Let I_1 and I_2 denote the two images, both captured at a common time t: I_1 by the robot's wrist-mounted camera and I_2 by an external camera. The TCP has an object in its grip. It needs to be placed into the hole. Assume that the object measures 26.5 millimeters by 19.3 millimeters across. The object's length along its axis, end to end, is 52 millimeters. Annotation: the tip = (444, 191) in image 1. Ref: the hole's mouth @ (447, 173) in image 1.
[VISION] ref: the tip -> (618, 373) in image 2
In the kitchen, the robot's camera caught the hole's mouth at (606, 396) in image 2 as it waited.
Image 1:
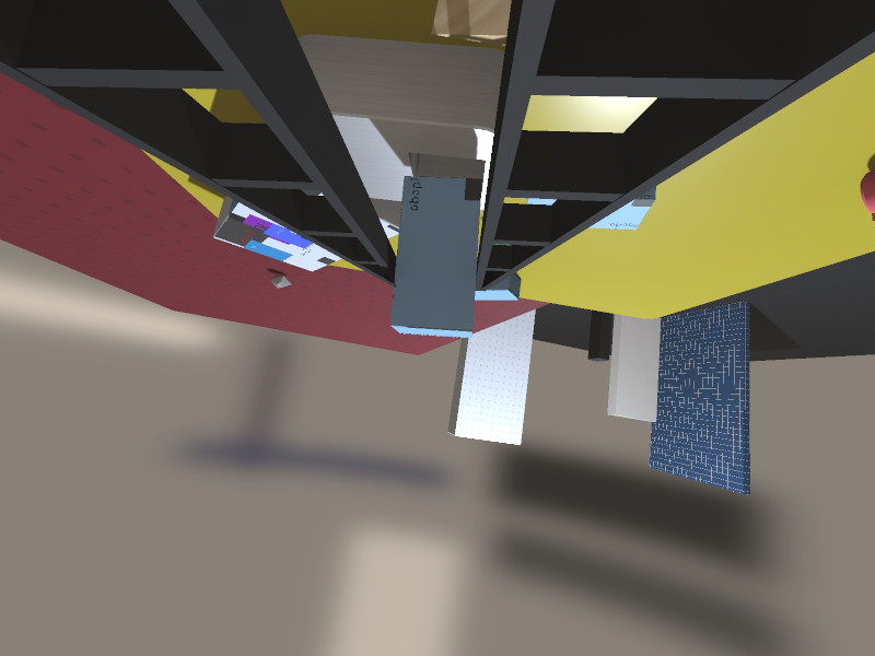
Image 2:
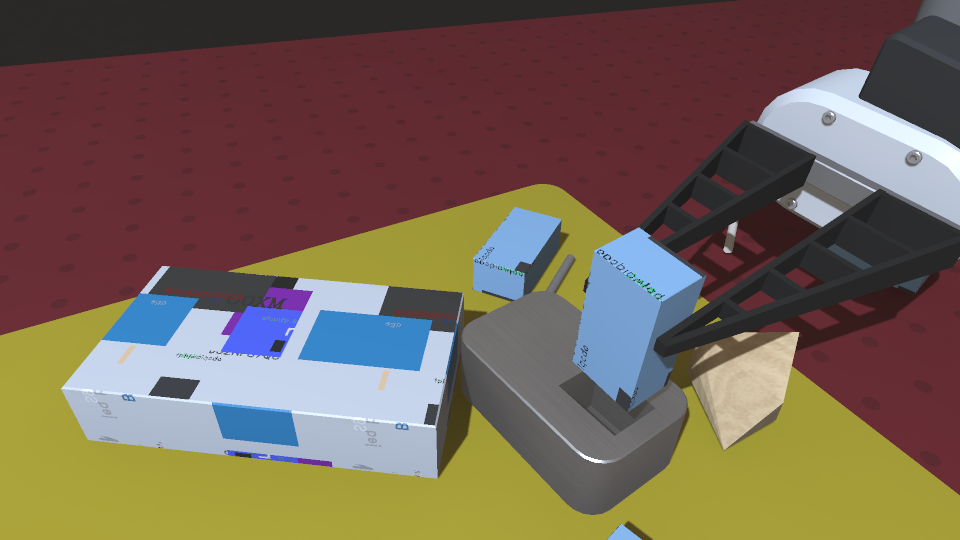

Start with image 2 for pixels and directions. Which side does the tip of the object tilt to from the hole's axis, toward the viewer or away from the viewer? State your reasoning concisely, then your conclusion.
If it were straight, the object would be seen about 45° from end-on
It's seen about 41° from end-on
Its rear end leans 45 - 41 = 4° toward the viewer, so its tip points away from the viewer
Answer: Away
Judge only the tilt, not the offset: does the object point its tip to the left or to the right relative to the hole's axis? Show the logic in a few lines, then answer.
Tip at (618, 373)
50 mm back along its center line: (648, 266)
If it were straight, that would be at (643, 256)
The difference has a component of 6.1 px to the right
At about 3.46 px/mm, that's 6.1 / 3.46 = 1.8 mm
Its rear end leans asin(1.8 / 50) = 2° that way, so its tip points to the left
Answer: Left
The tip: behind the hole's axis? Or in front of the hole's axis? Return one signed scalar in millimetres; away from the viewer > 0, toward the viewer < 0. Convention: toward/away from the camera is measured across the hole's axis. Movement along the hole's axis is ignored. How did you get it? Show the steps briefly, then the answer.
Image 2: tip at (618, 373), hole at (606, 396)
Image 1: tip at (444, 191), hole at (447, 173)
Let g be the gap along the axis, d the offset away from image 2's camera, and s the offset to the right in image 2
s ≈ 2.5 mm
In image 2 it looks 8.8 mm out along the axis: 0.69 g + 0.73 d - 0.01 s = 8.8
In image 1 it looks 6.1 mm out along the axis: 0.84 g - 0.4 d - 0.37 s = 6.1
Solving: g = 9.7 mm, d = 2.9 mm
Answer: 2.9
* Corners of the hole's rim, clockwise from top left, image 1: (408, 152), (485, 160), (481, 192), (414, 185)
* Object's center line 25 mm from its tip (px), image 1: (439, 257)
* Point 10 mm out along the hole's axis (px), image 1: (443, 197)
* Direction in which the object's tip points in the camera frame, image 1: [0.07, -0.99, 0.14]
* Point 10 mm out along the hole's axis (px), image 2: (610, 376)
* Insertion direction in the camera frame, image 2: [-0.02, 0.79, 0.61]
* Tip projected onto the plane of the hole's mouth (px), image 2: (614, 392)
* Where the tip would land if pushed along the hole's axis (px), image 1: (448, 167)
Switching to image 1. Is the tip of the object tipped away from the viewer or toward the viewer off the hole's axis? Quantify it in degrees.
Toward, 2°
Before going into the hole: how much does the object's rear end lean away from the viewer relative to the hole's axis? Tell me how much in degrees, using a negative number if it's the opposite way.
2
